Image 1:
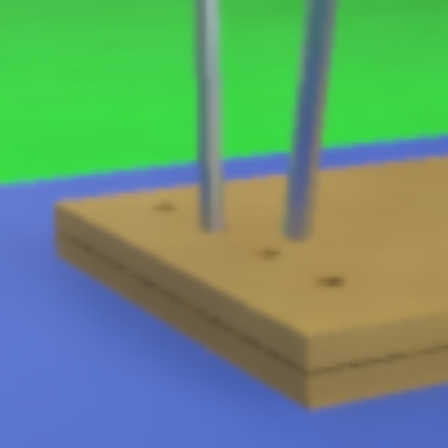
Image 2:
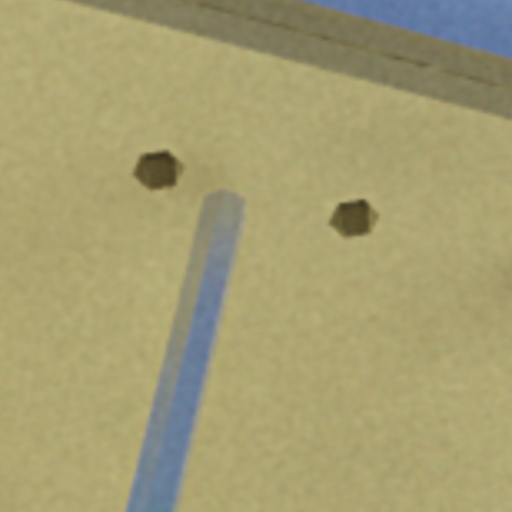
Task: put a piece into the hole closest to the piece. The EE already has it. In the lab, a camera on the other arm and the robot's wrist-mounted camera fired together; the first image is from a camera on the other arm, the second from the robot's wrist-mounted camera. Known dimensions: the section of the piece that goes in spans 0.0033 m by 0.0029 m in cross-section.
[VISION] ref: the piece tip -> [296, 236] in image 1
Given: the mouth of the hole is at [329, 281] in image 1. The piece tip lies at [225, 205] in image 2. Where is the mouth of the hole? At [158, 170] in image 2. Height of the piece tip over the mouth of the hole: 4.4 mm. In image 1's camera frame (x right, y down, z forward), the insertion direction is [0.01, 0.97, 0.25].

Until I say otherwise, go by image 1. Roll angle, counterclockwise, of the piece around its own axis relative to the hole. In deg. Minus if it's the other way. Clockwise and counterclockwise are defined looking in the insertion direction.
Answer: 22

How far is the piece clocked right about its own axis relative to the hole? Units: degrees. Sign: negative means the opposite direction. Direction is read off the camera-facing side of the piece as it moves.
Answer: 22

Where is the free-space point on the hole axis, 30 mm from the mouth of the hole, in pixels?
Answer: [326, 2]

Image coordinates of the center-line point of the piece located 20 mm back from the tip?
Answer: [315, 61]

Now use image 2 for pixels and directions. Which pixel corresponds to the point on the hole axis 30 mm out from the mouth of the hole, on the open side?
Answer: [183, 474]

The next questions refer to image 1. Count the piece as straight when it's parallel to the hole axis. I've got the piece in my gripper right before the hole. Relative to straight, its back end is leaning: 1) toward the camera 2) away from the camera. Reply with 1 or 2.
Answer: 1

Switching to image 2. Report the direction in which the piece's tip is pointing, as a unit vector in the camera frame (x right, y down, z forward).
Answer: [0.07, -0.70, 0.71]

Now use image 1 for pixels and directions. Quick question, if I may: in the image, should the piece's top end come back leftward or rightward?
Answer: It should come back 6° leftward.

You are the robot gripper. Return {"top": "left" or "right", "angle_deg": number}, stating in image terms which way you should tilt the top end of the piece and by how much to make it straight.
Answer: {"top": "left", "angle_deg": 6}

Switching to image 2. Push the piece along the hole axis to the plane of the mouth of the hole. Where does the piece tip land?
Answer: [221, 165]

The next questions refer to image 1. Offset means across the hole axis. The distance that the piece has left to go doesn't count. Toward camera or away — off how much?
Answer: 2.7 mm away from the camera.

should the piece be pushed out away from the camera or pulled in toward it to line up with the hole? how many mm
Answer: pulled in toward the camera, 2.7 mm

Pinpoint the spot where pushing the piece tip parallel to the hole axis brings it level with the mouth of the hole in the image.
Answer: [297, 275]

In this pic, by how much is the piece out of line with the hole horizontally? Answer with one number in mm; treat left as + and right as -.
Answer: +3.5 mm

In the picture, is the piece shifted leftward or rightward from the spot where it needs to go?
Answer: It's shifted leftward.

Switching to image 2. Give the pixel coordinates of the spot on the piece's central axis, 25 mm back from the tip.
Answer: [169, 439]
